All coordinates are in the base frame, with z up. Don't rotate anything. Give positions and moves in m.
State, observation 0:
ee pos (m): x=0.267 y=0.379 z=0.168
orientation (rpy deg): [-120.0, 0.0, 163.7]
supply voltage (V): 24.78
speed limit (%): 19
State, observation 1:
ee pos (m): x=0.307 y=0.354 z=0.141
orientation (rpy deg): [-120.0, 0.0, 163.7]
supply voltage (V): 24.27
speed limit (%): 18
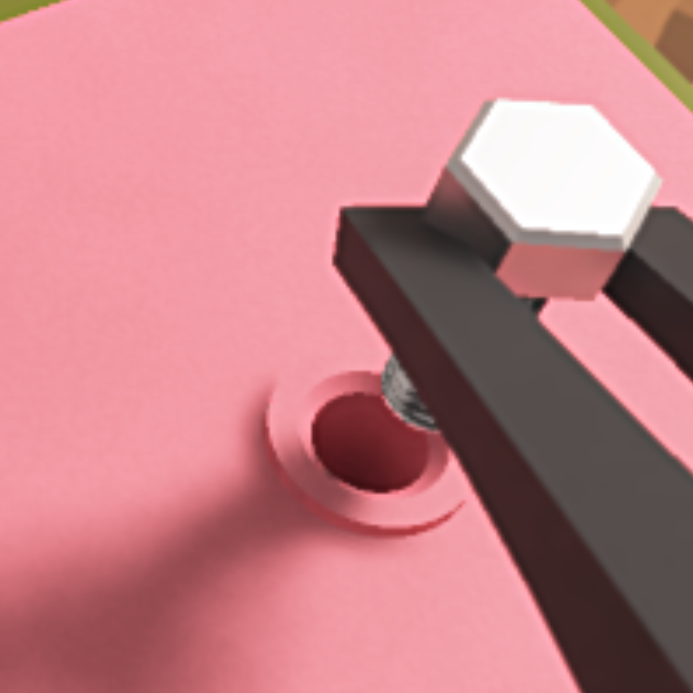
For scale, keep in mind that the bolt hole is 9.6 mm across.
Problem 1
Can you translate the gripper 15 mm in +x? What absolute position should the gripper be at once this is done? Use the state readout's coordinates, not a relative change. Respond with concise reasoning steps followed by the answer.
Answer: Now at x=0.307 y=0.354 z=0.141
Move by x=0.015 y=0.000 z=0.000
x: 0.307 + 0.015 = 0.322
y: 0.354 + 0.000 = 0.354
z: 0.141 + 0.000 = 0.141
Answer: x=0.322 y=0.354 z=0.141
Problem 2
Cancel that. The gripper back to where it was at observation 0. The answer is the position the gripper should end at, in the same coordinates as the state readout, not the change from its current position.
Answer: x=0.267 y=0.379 z=0.168
